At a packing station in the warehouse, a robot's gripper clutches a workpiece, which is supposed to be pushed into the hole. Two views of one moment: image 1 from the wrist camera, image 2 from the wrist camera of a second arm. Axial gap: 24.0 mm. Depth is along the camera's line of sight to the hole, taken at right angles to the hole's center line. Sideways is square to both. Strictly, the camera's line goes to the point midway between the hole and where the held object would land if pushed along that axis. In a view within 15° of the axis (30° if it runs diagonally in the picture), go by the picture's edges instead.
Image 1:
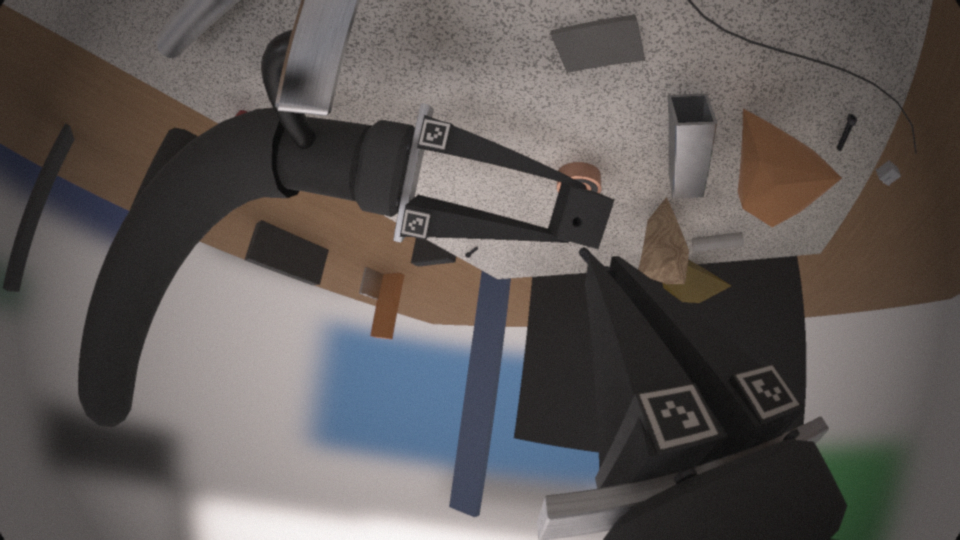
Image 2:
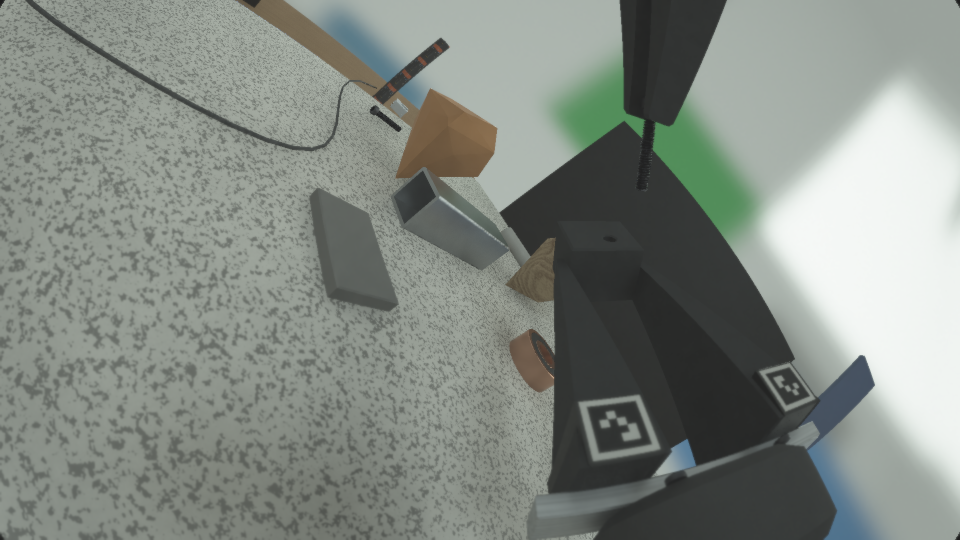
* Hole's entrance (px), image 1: (577, 222)
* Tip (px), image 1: (583, 251)
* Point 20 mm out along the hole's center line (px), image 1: (586, 229)
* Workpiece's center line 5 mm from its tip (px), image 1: (585, 254)
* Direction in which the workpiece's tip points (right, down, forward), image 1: [0.00, -0.35, 0.94]
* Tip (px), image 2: (640, 189)
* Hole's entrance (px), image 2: (609, 238)
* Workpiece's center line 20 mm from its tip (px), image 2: (647, 145)
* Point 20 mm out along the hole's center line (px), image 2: (616, 197)
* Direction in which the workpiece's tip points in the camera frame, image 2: [0.02, 0.85, 0.52]
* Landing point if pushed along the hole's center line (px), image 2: (632, 237)
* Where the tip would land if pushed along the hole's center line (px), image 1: (572, 240)

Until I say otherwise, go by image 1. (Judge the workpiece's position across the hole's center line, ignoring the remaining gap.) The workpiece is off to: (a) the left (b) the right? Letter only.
a

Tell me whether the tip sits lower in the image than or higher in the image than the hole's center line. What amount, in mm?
12.0 mm lower

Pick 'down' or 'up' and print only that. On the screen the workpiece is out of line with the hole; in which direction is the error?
down
